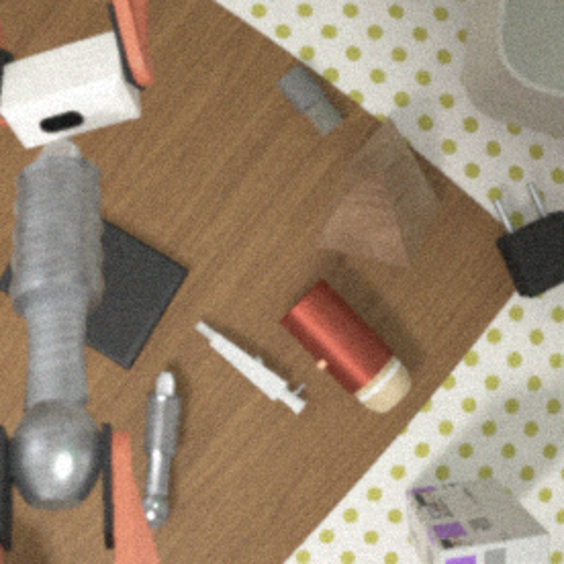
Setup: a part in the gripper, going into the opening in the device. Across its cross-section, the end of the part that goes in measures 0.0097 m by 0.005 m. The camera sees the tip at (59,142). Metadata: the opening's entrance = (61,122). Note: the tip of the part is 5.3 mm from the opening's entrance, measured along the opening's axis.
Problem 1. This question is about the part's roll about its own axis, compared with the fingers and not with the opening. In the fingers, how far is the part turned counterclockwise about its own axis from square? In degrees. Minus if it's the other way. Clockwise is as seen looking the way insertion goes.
+20
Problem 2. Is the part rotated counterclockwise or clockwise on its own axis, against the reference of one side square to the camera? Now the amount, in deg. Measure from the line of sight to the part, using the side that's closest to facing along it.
25° counterclockwise
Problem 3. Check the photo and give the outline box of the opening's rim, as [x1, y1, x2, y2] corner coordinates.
[38, 110, 84, 134]
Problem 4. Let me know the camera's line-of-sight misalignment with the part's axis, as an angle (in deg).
47
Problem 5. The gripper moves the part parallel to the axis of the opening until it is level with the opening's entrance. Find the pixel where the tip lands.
(59,125)
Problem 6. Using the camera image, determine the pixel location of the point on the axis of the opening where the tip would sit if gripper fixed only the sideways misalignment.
(60,140)
